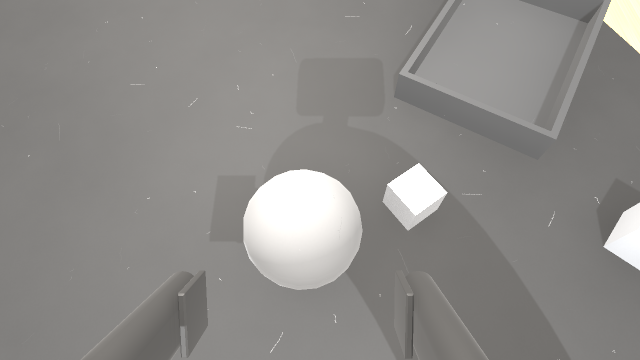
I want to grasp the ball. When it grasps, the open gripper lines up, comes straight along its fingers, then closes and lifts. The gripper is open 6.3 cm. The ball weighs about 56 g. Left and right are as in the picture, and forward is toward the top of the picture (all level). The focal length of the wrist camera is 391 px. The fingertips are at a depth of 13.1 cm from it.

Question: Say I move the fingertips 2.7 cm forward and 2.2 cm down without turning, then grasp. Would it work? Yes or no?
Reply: No
